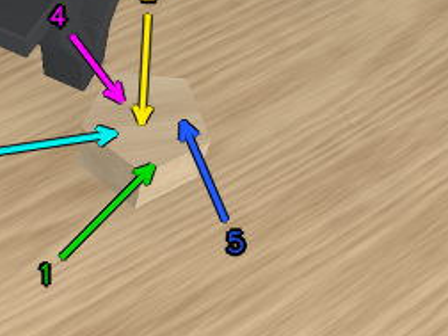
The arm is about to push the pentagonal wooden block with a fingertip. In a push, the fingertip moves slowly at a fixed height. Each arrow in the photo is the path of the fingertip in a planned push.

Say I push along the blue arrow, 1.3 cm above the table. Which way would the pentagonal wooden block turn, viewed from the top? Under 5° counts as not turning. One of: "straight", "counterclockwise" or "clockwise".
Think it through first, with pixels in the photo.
The push goes from [224, 219] to [183, 123].
In the photo, it goes mostly up.
The center of mass is at [142, 136]. Projected to the push's height, it's at [143, 129].
The push's line passes right of the center of mass.
Pushing up, right of the center of mass, turns it counterclockwise.
Answer: counterclockwise
